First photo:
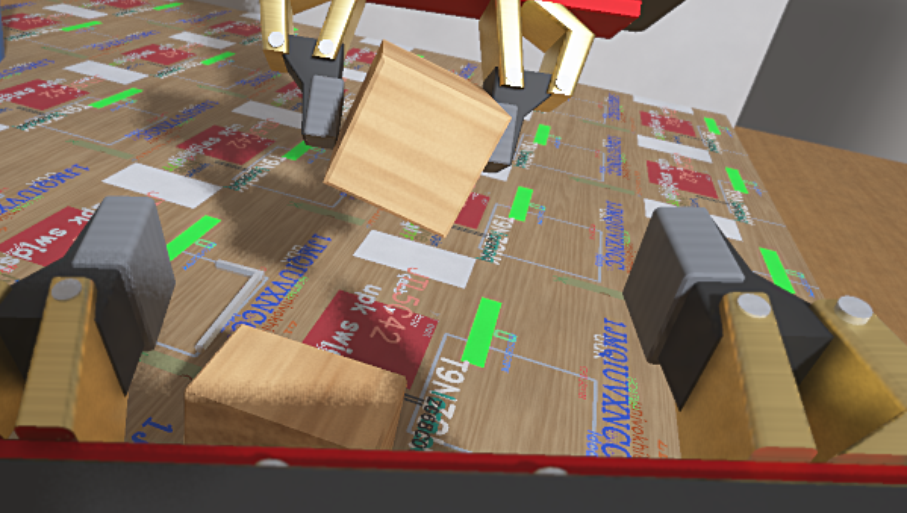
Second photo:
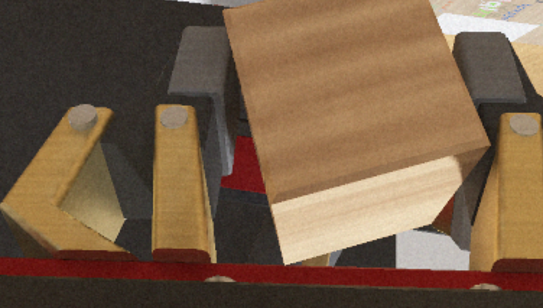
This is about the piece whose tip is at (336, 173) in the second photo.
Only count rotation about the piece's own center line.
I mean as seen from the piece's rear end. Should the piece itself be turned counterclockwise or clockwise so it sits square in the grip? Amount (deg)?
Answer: Clockwise, 17 degrees
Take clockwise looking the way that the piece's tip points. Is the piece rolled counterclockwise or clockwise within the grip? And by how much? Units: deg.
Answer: Counterclockwise, 17 degrees
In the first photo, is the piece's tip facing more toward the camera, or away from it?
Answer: Toward
